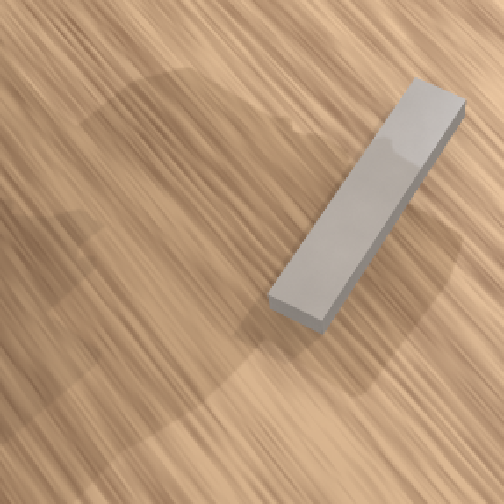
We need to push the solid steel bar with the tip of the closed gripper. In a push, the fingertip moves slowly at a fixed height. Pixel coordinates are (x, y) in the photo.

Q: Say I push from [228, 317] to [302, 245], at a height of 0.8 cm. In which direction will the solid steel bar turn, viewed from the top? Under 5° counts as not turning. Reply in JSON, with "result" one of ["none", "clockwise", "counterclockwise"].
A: {"result": "none"}
